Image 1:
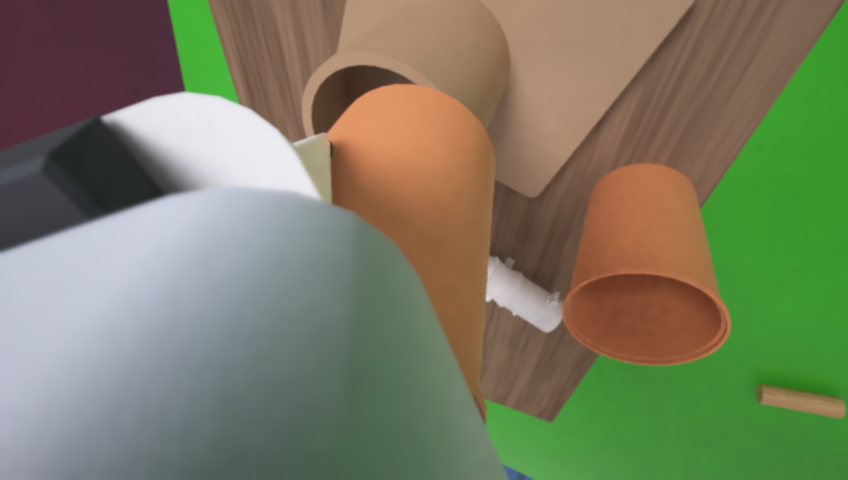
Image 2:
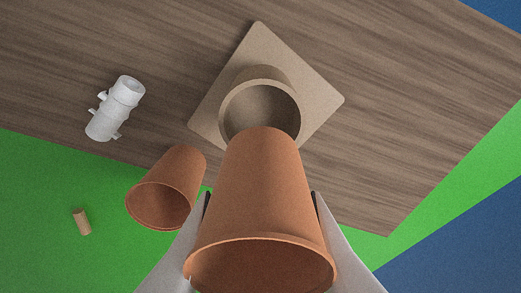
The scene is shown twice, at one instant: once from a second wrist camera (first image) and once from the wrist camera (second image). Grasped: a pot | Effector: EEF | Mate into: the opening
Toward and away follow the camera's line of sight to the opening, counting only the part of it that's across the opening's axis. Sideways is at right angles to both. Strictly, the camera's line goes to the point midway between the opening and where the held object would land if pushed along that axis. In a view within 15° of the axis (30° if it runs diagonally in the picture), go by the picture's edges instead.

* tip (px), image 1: (413, 162)
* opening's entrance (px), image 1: (381, 142)
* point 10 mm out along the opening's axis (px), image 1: (368, 159)
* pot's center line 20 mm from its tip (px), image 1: (396, 205)
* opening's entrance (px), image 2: (262, 123)
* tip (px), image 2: (262, 157)
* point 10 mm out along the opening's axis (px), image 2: (262, 129)
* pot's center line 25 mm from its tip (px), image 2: (261, 185)
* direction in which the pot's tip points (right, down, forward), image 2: [0.02, -0.59, 0.81]
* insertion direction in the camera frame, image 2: [0.00, -0.47, 0.88]
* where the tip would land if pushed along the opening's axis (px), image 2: (261, 147)
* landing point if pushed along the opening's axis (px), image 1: (429, 138)
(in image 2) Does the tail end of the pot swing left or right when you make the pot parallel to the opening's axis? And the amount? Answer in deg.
1.3° right
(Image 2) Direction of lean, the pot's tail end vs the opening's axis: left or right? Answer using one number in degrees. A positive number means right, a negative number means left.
-1.3
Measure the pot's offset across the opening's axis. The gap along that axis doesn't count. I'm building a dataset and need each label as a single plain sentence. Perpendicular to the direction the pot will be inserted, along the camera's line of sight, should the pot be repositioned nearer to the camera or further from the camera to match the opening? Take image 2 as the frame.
It should be repositioned nearer to the camera.
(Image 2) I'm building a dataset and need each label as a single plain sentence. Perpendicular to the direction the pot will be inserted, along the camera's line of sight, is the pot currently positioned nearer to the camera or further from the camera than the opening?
It is positioned further from the camera.
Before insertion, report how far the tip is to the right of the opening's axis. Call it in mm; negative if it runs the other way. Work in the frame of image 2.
-0.4
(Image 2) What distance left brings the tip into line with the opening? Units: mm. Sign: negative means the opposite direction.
-0.4
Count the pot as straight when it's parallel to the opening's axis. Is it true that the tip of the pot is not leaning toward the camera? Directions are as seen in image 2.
No
